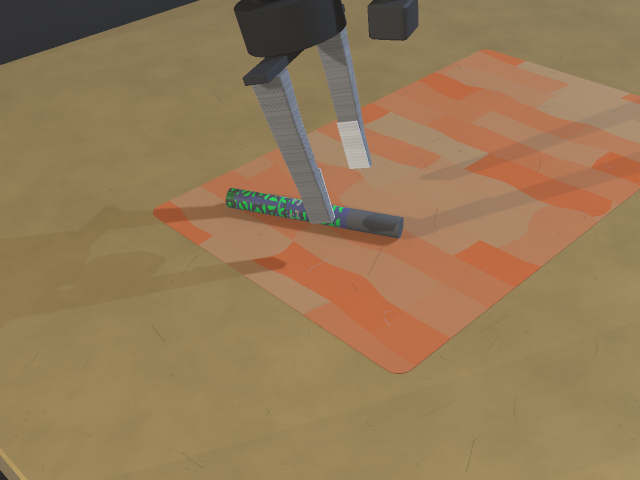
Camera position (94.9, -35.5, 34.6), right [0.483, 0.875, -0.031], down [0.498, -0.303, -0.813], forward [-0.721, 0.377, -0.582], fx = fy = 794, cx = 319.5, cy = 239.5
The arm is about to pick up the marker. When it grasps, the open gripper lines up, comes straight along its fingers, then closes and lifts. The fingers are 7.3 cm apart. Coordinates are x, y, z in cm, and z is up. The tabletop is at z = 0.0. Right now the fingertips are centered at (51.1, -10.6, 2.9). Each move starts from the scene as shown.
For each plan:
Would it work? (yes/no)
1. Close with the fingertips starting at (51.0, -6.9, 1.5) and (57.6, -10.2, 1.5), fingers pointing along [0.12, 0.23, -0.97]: no
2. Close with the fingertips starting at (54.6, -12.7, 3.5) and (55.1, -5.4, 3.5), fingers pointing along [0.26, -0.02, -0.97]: no
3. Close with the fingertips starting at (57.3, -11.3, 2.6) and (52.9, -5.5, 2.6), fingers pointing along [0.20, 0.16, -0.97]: no
